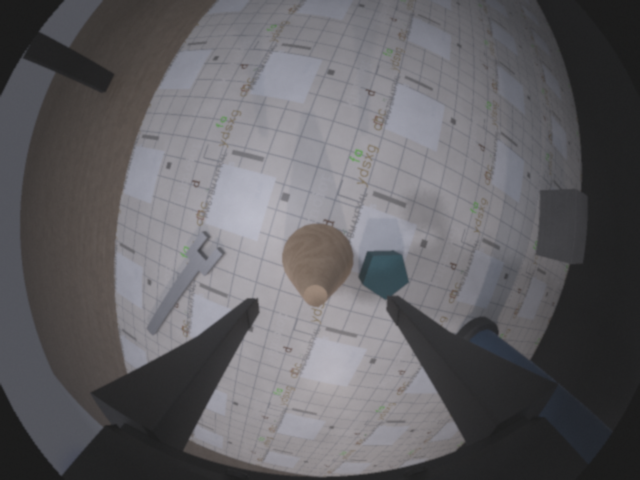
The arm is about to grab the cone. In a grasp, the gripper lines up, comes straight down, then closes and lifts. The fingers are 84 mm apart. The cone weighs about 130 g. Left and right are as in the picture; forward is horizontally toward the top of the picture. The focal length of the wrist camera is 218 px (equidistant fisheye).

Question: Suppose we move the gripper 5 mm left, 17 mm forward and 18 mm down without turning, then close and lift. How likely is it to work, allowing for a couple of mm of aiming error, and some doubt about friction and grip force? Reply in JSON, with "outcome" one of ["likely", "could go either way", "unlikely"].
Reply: {"outcome": "could go either way"}
